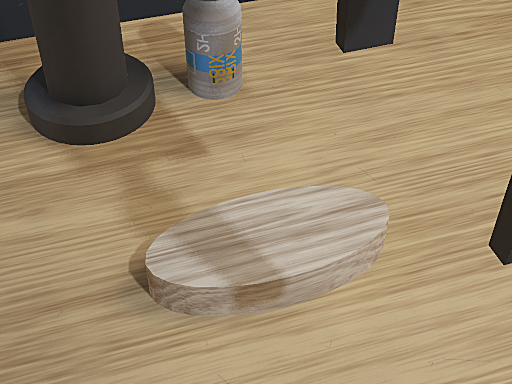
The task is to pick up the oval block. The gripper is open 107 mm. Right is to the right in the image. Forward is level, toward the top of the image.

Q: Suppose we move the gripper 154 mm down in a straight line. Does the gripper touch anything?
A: Yes.
